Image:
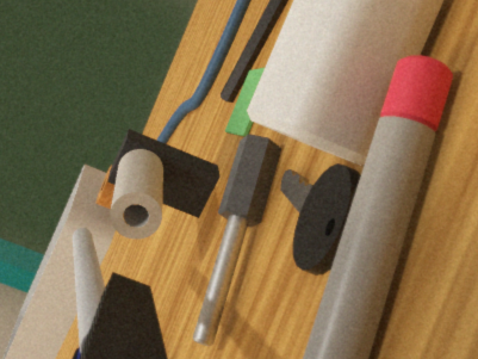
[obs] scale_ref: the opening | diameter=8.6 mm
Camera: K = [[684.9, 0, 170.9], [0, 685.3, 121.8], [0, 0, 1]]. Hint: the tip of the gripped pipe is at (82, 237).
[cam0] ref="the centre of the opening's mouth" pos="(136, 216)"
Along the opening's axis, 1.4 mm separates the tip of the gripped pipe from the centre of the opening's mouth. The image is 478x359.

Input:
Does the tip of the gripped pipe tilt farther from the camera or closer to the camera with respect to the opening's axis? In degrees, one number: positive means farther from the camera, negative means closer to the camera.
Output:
+21

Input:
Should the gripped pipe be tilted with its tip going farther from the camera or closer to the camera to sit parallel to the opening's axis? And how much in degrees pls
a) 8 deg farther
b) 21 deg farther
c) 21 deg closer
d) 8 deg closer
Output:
c

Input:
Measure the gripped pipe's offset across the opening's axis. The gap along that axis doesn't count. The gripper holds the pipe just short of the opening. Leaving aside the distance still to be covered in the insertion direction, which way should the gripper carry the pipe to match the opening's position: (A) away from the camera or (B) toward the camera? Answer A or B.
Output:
B

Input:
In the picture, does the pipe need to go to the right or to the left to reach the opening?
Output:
It needs to go to the right.

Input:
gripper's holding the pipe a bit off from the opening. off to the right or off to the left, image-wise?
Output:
to the left

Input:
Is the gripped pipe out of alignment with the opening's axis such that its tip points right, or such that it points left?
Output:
Left

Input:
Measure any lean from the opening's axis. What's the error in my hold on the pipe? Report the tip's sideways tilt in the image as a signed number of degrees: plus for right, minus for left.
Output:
-5°

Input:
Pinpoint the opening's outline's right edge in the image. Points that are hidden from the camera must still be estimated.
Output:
(148, 218)

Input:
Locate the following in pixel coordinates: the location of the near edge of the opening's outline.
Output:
(138, 204)

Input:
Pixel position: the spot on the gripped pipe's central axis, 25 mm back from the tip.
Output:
(84, 250)

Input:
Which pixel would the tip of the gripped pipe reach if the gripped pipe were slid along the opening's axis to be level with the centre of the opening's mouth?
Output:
(82, 235)
